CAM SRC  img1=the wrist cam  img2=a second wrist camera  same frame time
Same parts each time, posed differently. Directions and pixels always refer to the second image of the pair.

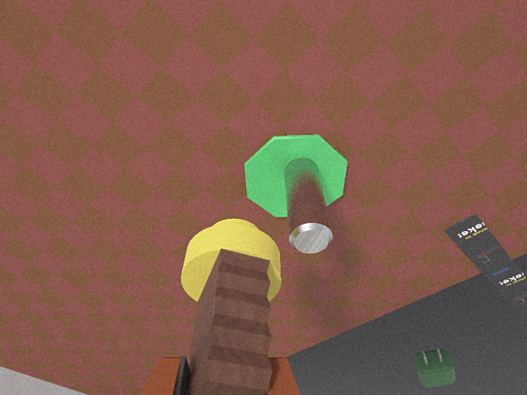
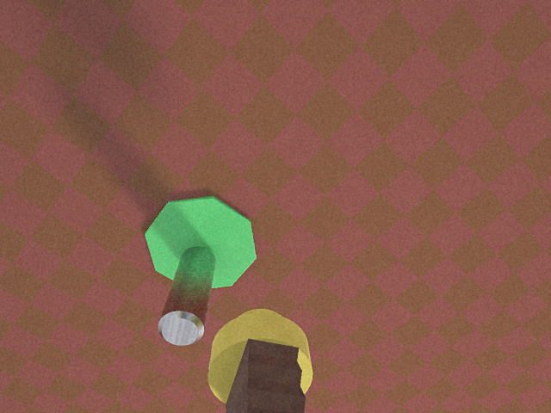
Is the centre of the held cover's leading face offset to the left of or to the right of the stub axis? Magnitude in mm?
Right, 33 mm
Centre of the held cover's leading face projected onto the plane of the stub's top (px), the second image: (260,329)

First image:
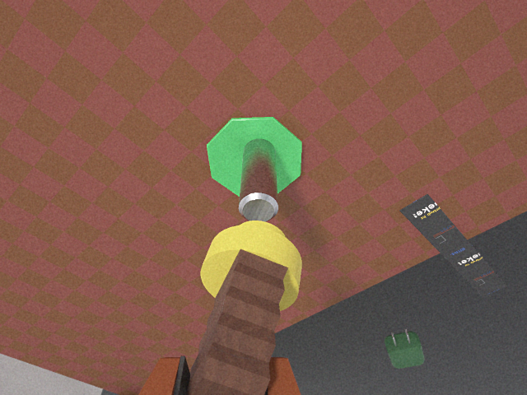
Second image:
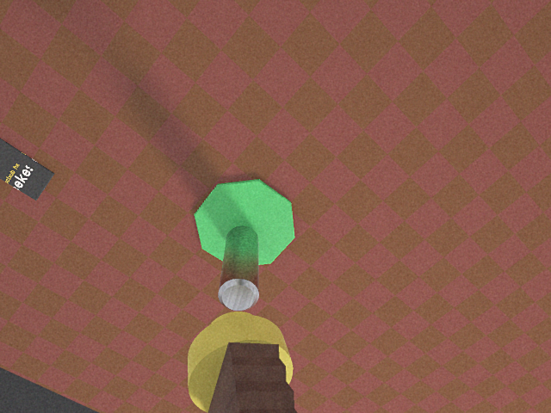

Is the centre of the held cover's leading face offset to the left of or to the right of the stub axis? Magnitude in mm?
Left, 1 mm
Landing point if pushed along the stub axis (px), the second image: (236,300)

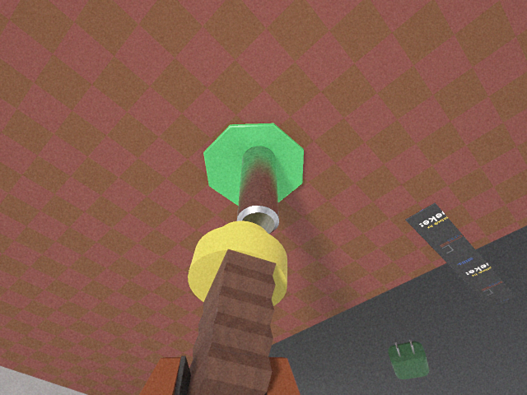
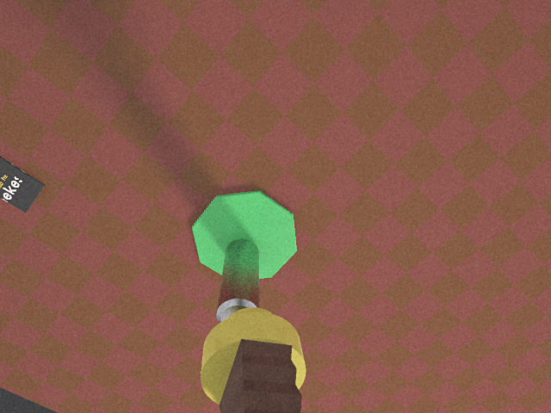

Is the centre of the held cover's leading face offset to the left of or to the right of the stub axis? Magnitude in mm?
Right, 6 mm
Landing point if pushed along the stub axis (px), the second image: (251,314)

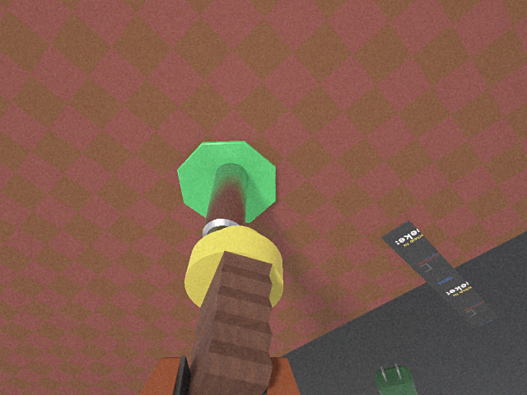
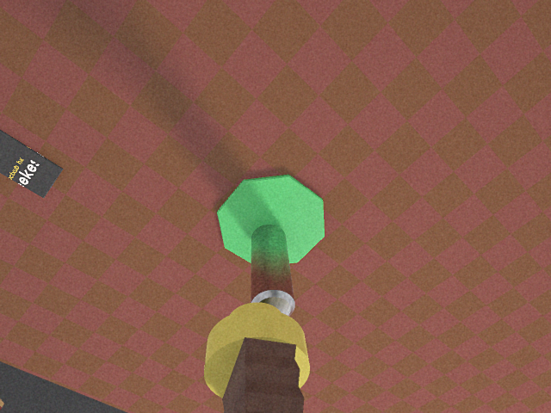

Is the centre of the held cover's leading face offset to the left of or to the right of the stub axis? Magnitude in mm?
Left, 7 mm
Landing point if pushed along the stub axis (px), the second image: (255,312)
